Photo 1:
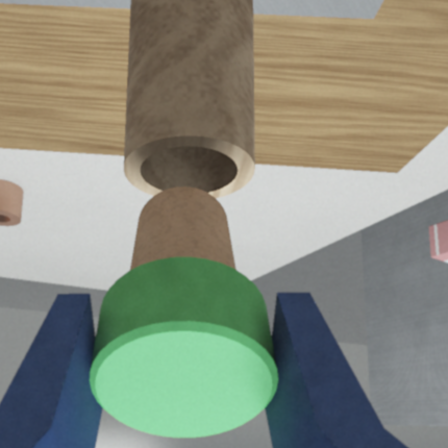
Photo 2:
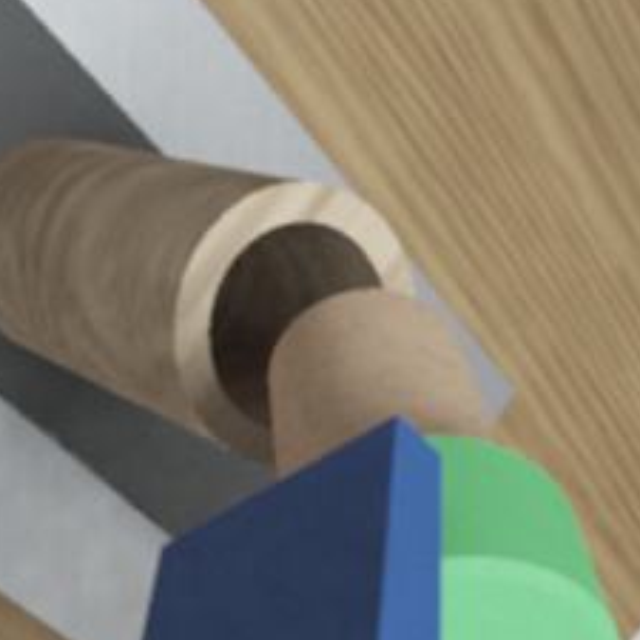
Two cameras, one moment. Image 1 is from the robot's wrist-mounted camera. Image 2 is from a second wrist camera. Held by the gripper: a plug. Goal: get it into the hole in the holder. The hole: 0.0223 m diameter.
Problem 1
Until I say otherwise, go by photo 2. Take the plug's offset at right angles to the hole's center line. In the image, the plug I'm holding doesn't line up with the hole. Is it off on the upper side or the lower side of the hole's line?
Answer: lower
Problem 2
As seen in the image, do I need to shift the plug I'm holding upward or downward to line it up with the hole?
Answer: upward
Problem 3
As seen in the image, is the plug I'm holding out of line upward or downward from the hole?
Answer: downward
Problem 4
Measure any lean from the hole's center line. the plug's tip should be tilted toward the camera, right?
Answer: yes
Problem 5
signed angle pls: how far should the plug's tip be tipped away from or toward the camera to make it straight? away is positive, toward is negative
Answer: -14°
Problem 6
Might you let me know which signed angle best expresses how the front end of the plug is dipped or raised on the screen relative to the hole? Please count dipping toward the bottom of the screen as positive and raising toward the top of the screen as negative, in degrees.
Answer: -30°
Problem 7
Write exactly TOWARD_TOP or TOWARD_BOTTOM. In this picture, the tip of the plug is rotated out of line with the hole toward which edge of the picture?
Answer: TOWARD_TOP
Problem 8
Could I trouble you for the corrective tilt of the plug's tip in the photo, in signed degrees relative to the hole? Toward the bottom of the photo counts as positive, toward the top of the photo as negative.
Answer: +30°
